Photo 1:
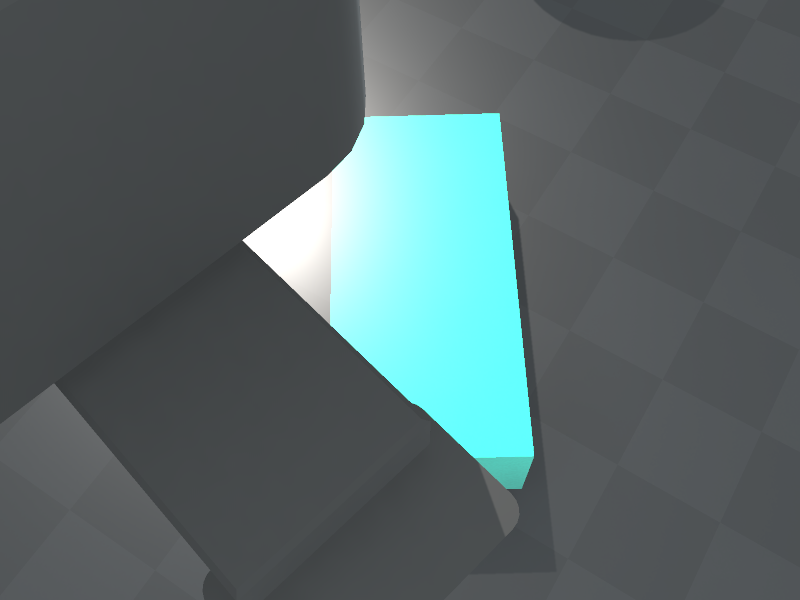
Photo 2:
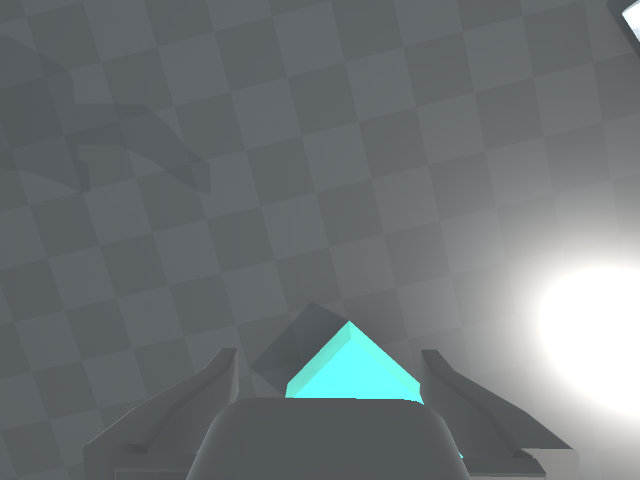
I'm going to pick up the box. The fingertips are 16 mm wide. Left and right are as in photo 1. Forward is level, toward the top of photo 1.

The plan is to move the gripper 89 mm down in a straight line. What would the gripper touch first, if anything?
Nothing
